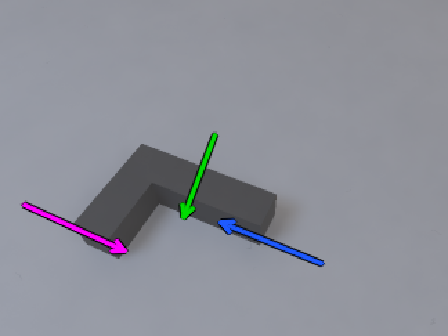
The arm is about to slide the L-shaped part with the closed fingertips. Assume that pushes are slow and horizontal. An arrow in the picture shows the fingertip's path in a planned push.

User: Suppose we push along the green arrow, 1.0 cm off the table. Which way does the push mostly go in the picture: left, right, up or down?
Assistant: down

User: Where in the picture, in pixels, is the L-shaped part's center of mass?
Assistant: (175, 198)

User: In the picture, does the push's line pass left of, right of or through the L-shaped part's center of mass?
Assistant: Right of it

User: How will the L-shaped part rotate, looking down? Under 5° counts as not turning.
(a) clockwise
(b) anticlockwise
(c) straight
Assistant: a
